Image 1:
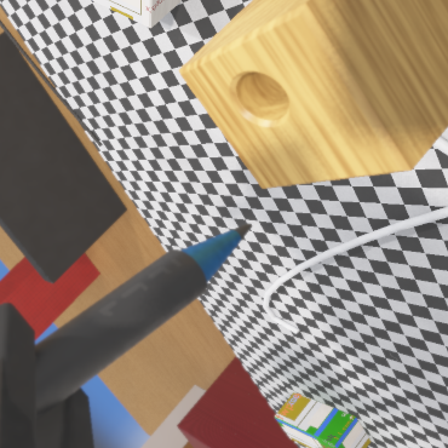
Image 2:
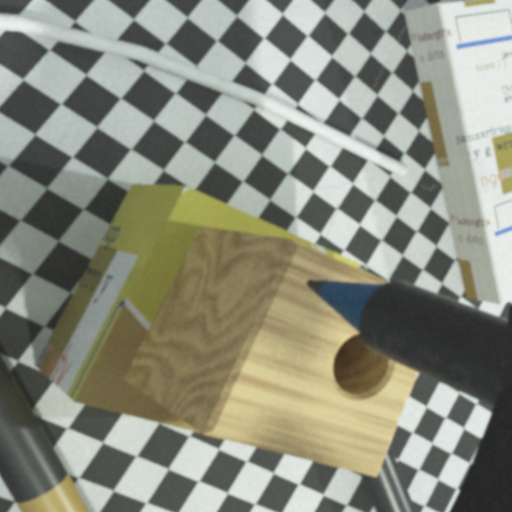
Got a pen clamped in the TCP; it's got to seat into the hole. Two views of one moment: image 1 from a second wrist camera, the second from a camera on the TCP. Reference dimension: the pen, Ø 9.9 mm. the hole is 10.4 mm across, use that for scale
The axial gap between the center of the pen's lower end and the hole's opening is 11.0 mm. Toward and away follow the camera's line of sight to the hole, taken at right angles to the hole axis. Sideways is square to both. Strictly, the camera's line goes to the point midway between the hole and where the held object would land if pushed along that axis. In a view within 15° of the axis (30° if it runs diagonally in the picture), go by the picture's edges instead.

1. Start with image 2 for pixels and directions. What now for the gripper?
Tilt the pen's rear end 5 deg up in the image and 13 deg closer to the camera, pivoting on its leading end. Shift the pen 9.4 mm down in the image and 19.6 mm farther from the camera. Then push it straight in.
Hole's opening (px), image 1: [258, 99]
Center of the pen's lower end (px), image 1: [250, 225]
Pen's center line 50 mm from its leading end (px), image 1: [51, 370]
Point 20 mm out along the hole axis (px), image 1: [188, 171]
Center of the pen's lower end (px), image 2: [309, 282]
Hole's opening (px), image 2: [363, 364]
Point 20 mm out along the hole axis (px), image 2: [428, 387]
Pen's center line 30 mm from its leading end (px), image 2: [452, 342]
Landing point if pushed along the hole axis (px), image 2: [278, 275]
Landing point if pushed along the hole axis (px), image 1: [283, 189]
